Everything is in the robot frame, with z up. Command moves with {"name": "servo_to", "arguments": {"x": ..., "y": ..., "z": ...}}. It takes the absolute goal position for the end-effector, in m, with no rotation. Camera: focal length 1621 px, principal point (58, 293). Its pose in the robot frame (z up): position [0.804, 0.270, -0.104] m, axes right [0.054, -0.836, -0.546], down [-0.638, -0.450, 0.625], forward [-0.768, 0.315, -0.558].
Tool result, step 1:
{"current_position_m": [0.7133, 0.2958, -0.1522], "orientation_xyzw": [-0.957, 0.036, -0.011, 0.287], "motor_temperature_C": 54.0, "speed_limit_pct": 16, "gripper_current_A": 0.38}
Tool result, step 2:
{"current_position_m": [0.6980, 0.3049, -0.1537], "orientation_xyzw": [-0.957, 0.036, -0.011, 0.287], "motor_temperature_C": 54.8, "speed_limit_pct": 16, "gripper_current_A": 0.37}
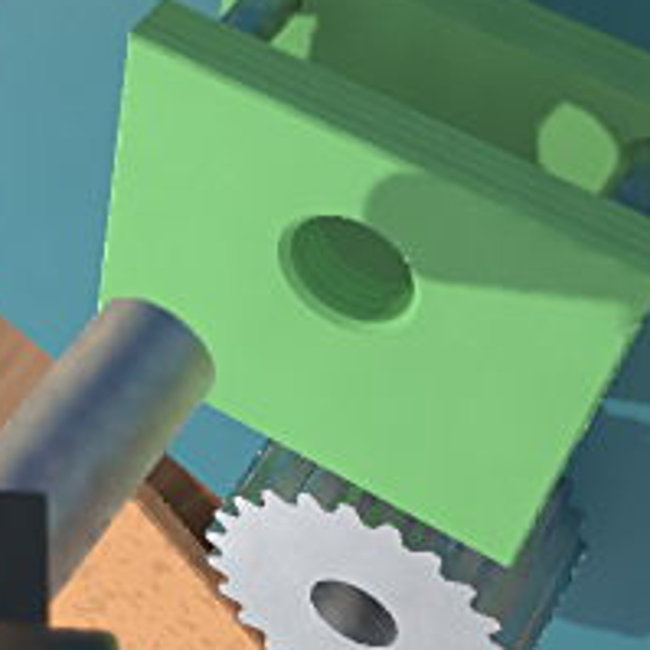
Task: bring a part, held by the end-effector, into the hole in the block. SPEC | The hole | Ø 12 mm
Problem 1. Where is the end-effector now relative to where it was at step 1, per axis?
[-0.0153, 0.0091, -0.0015]

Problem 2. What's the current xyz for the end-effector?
[0.6980, 0.3049, -0.1537]
